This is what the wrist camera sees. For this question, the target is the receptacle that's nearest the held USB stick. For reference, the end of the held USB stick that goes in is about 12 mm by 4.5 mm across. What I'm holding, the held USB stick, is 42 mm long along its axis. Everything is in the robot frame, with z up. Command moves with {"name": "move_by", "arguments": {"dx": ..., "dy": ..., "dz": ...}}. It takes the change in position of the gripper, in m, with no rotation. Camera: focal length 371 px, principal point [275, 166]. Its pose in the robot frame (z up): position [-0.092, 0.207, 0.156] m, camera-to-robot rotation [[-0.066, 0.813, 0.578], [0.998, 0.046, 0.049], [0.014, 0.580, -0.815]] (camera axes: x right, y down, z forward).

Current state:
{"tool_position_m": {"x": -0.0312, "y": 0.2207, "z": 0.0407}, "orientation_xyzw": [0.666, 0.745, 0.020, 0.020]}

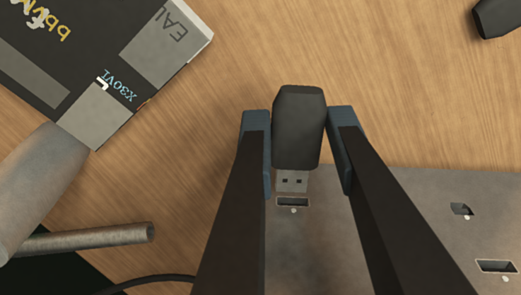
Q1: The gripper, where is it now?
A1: {"x": -0.0312, "y": 0.2207, "z": 0.0407}
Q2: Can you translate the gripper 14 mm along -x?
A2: {"name": "move_by", "arguments": {"dx": -0.0140, "dy": 0.0000, "dz": 0.0000}}
